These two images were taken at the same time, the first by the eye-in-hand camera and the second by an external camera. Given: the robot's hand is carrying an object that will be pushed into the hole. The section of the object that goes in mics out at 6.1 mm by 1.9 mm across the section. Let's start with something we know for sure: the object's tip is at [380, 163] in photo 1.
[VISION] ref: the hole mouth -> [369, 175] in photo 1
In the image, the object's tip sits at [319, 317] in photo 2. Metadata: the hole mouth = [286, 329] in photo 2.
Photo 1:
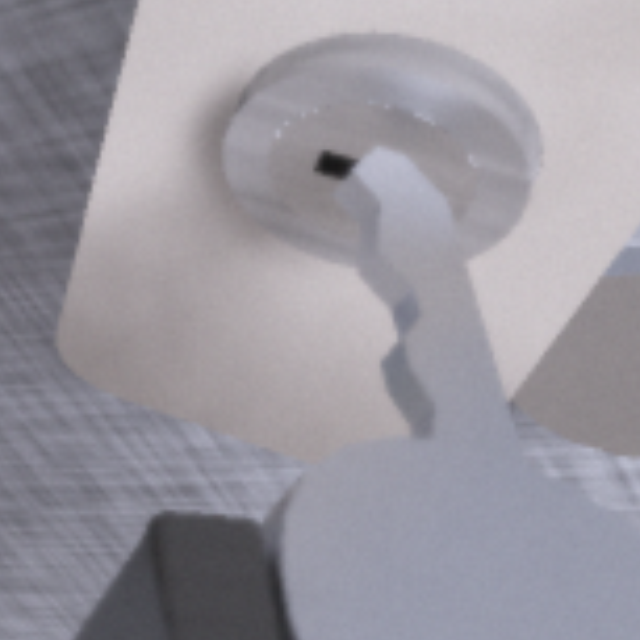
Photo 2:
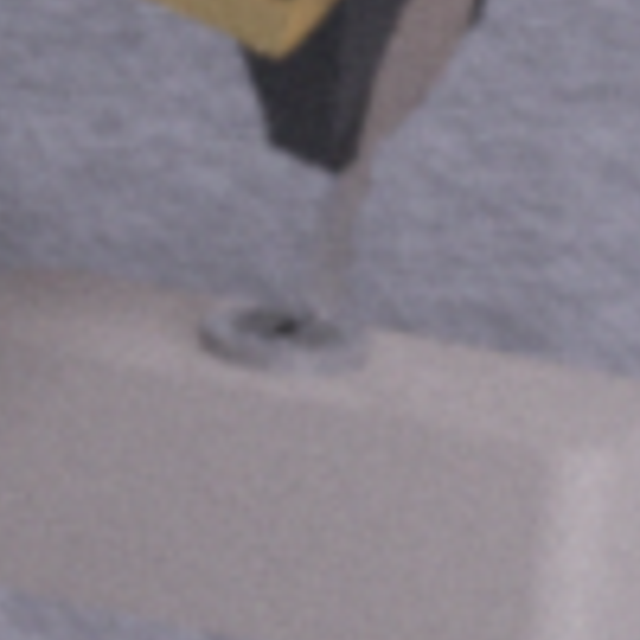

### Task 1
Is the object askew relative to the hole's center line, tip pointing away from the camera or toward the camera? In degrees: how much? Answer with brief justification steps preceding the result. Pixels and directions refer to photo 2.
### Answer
If it were straight, the object would be seen about 75° from end-on
It's seen about 51° from end-on
Its rear end leans 75 - 51 = 24° toward the camera, so its tip points away from the camera
Answer: away, 24°
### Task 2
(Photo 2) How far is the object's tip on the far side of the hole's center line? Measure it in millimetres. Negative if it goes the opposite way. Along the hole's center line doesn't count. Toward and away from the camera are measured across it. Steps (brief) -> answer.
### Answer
Photo 2: tip at [319, 317], hole at [286, 329]
Photo 1: tip at [380, 163], hole at [369, 175]
Let g be the gap along the axis, d the offset away from photo 2's camera, and s the offset to the right in photo 2
s ≈ 3.4 mm
In photo 2 it looks 1.6 mm out along the axis: 0.97 g + 0.26 d = 1.6
In photo 1 it looks 0.3 mm across the axis (right is positive): -0.96 d - 0.28 s = 0.3
Solving: g = 2.0 mm, d = -1.3 mm
Answer: -1.3
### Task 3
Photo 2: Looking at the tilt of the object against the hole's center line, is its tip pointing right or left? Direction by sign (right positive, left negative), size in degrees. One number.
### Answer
-5
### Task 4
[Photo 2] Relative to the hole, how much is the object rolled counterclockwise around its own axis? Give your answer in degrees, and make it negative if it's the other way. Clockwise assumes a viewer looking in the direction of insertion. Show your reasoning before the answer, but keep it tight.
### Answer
Across its tip, its midline runs from [313, 312] to [326, 321]
Matched to the hole, that would run from [311, 313] to [327, 320]
So it's rolled about 18° clockwise
Answer: -18
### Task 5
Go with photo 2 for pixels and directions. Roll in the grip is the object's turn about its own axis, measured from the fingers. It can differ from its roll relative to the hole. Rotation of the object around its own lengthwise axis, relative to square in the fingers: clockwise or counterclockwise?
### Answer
clockwise
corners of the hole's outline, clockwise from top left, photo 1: [322, 148], [428, 180], [416, 202], [312, 171]
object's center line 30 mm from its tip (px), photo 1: [488, 567]
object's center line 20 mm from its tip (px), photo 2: [352, 169]
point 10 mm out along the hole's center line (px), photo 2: [295, 237]
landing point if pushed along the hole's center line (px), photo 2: [317, 335]
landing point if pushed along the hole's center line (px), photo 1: [390, 137]
